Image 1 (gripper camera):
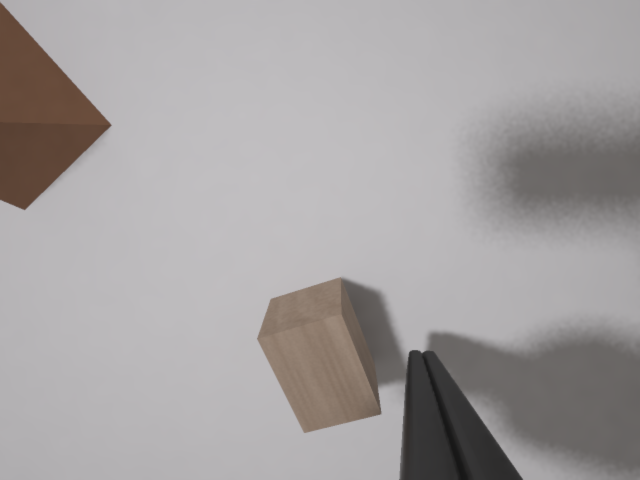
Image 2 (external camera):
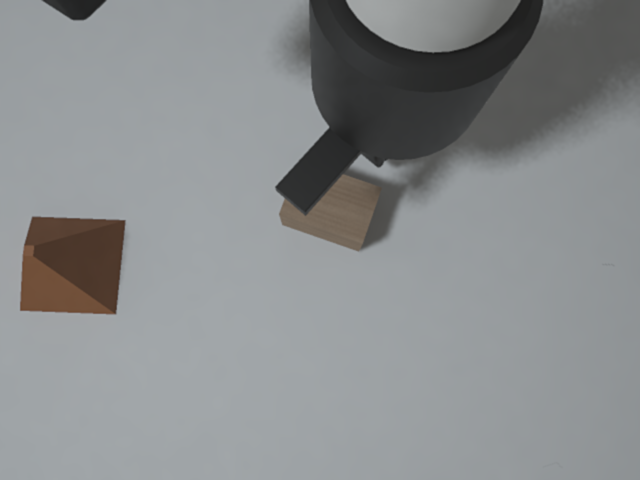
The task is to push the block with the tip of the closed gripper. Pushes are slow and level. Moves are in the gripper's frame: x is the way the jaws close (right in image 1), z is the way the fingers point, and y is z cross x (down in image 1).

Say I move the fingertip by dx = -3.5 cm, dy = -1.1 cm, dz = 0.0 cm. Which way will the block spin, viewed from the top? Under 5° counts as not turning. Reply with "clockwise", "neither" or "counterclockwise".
counterclockwise

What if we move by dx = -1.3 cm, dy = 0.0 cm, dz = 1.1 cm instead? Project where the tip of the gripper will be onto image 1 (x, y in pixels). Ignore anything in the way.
(377, 341)

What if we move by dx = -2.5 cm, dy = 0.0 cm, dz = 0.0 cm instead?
(342, 360)

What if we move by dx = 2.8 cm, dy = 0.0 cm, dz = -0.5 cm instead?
(513, 379)

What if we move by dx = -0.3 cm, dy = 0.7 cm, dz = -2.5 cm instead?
(422, 444)

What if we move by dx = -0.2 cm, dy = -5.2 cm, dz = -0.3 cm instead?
(437, 217)

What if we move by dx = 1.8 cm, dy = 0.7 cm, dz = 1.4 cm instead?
(459, 357)
